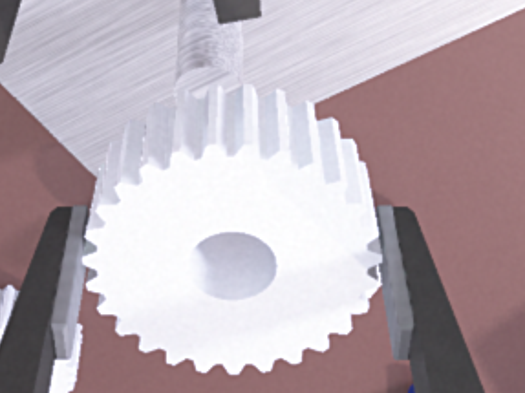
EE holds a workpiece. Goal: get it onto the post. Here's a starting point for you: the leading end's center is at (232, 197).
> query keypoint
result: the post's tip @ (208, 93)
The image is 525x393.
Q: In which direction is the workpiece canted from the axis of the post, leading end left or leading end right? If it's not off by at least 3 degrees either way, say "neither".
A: neither
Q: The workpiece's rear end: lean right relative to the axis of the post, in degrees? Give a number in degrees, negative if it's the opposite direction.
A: -0.4
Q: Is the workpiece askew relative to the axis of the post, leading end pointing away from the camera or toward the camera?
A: Away
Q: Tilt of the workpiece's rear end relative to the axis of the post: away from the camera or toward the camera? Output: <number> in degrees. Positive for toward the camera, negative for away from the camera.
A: 8.1
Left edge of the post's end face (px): (173, 92)
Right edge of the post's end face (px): (242, 93)
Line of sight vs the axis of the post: 42.9 degrees
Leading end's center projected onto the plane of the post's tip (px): (232, 92)
